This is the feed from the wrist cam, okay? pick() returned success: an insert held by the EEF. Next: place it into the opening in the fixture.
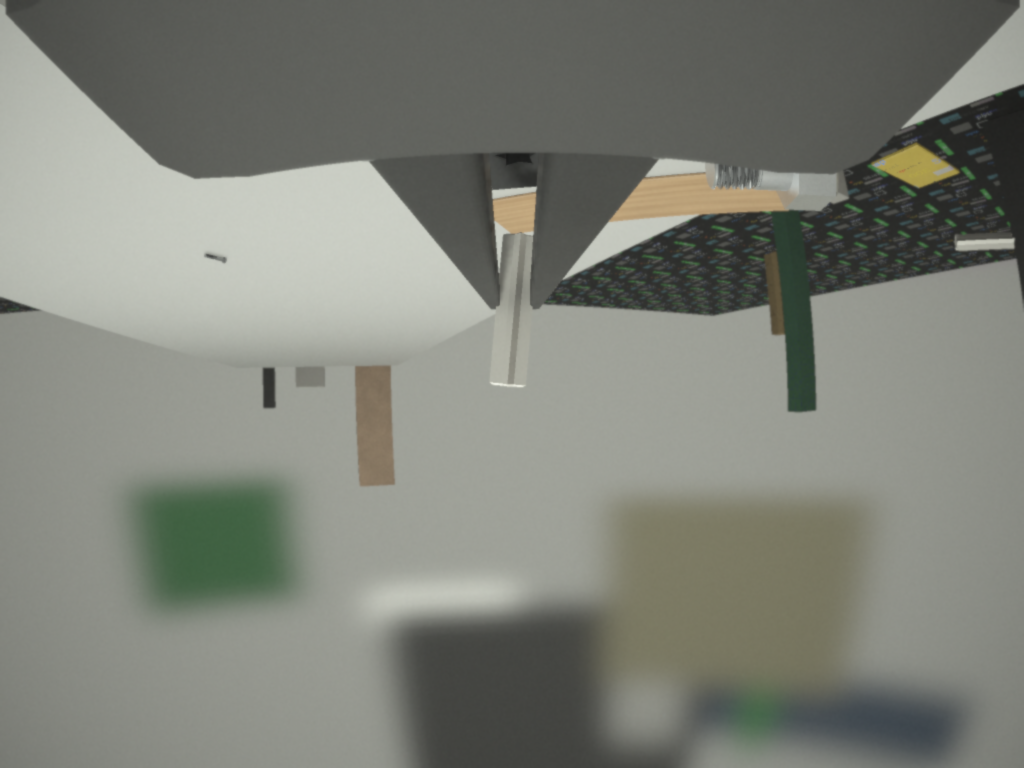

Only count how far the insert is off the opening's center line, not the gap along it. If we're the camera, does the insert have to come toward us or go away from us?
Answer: toward us
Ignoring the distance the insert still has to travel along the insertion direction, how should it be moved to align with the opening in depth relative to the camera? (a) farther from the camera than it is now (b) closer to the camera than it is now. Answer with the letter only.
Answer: b
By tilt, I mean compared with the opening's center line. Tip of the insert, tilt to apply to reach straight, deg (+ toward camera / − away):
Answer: -2.7°
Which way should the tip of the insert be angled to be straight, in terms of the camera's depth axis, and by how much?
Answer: Away from the camera, 2.7°
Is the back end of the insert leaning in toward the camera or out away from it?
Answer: away
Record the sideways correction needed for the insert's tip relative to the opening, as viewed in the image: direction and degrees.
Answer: Left, 6.6°
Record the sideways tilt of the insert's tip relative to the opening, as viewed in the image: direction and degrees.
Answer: Right, 6.6°
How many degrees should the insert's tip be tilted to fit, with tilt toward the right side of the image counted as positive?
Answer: -6.6°
